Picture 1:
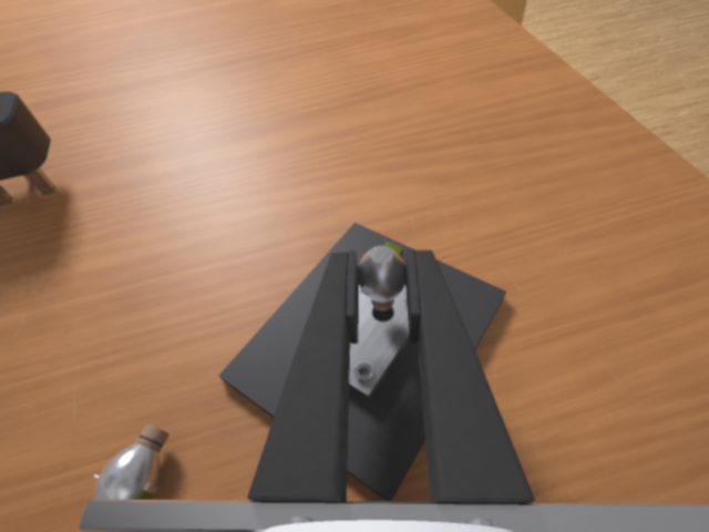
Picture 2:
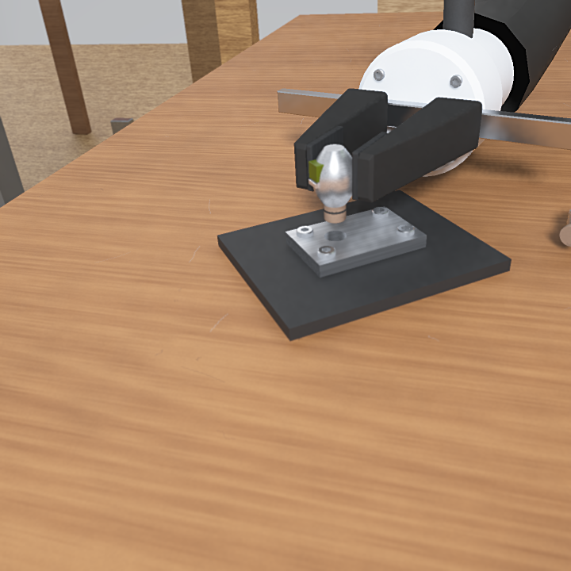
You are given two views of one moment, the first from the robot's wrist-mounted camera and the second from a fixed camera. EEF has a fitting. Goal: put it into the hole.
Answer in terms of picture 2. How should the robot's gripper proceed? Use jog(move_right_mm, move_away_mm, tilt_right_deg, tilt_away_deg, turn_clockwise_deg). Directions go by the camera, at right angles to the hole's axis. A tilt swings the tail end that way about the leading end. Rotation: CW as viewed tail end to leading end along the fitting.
jog(0.0, 0.0, 0, 0, 0)
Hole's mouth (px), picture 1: [383, 312]
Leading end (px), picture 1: [382, 301]
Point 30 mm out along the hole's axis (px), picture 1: [381, 262]
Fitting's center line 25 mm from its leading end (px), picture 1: [381, 257]
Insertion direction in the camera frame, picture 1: [0.07, 0.60, 0.79]
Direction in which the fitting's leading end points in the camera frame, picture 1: [0.07, 0.60, 0.79]
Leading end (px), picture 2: [335, 218]
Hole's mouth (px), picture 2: [335, 235]
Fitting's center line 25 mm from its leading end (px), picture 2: [334, 152]
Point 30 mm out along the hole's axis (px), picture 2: [334, 158]
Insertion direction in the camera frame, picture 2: [0.06, 0.84, 0.54]
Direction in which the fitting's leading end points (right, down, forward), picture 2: [0.06, 0.84, 0.54]
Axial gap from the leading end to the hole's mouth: 7.2 mm
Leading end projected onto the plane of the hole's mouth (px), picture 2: [335, 235]
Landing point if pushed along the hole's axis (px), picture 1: [383, 312]
